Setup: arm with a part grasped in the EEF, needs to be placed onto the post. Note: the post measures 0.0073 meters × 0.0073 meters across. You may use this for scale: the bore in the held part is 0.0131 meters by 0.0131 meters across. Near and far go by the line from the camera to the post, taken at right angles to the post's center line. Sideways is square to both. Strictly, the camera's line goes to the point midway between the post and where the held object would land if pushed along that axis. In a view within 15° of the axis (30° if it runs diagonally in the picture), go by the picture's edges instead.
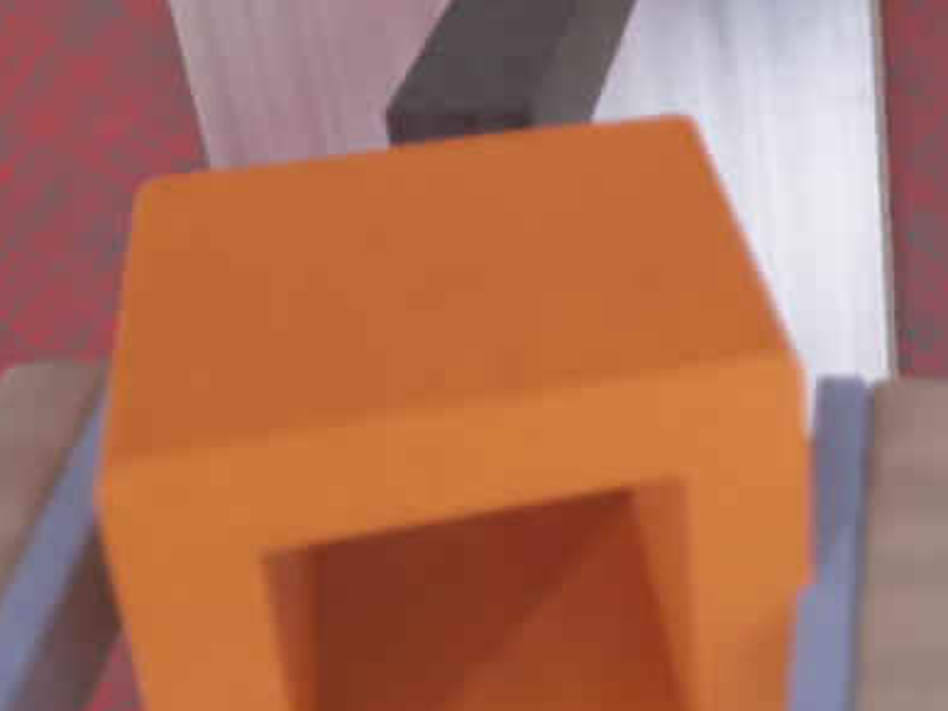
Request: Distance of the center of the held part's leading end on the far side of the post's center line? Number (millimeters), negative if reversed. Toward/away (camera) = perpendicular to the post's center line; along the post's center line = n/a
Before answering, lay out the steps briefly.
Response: Leading end at [454, 367], post at [467, 175]
Gap along the axis ≈ 18.7 mm
Pushed straight on, it lands at [545, 145]
Its miss has a component of 57.8 px closer to the camera
Scale that way ≈ 16.78 px/mm
Offset = 57.8 / 16.78 = 3.4 mm
So: -3.4

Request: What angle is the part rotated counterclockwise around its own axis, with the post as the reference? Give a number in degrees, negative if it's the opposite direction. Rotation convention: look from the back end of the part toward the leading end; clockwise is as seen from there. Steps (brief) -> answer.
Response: Across its leading end, its midline runs from [178, 411] to [708, 326]
Matched to the post, that would run from [181, 421] to [707, 316]
So it's rolled about 3° clockwise
So: -3

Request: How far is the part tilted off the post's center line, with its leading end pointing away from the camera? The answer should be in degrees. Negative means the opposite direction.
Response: 9

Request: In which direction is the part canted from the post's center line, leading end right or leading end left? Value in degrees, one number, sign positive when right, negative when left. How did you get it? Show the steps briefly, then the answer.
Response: Leading end at [454, 367]
10 mm back along its center line: [476, 518]
If it were straight, that would be at [387, 531]
The difference has a component of 76.6 px right
At about 27.77 px/mm, that's 76.6 / 27.77 = 2.8 mm
Its back end leans asin(2.8 / 10) = 16° that way, so its leading end points left
So: -16

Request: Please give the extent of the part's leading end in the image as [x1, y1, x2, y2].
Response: [130, 105, 717, 616]

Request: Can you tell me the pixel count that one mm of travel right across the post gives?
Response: 20.2

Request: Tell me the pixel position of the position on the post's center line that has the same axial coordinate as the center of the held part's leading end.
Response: [360, 401]
